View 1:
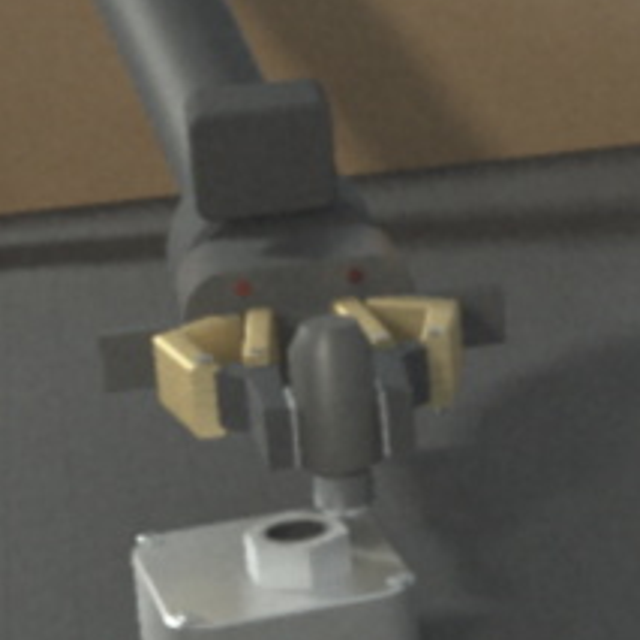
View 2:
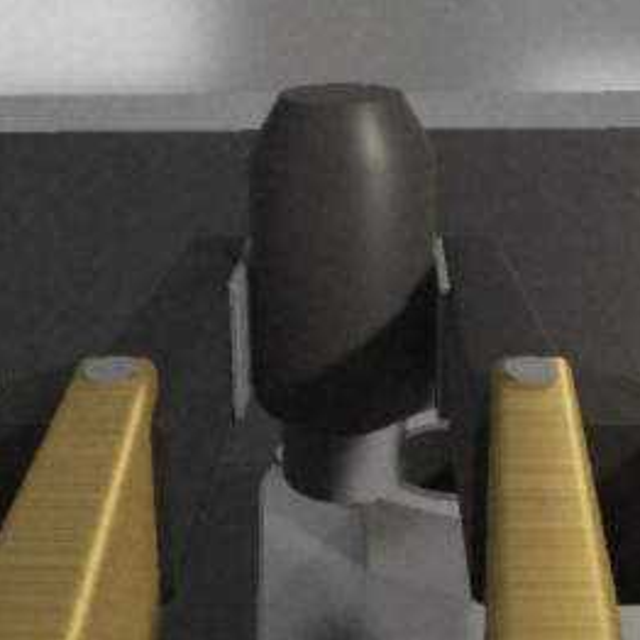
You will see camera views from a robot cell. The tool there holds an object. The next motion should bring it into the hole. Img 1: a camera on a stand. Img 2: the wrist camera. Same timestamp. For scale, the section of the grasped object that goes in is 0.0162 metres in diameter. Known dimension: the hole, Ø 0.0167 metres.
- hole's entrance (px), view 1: (296, 530)
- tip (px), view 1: (346, 509)
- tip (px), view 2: (345, 484)
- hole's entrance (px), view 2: (450, 459)
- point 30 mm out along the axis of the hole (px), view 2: (452, 256)
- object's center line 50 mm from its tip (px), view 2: (341, 112)
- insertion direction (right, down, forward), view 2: [0.00, 0.98, 0.21]
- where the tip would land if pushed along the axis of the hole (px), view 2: (345, 492)
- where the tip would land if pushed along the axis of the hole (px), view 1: (346, 513)
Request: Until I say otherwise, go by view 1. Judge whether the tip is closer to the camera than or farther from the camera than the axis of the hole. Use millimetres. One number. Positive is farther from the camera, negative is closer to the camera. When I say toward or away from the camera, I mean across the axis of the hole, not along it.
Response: +9.1
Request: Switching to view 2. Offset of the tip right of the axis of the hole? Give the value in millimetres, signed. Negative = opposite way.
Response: -14.3
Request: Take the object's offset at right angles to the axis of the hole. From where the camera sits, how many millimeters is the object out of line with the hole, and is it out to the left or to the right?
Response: 14.3 mm, to the left
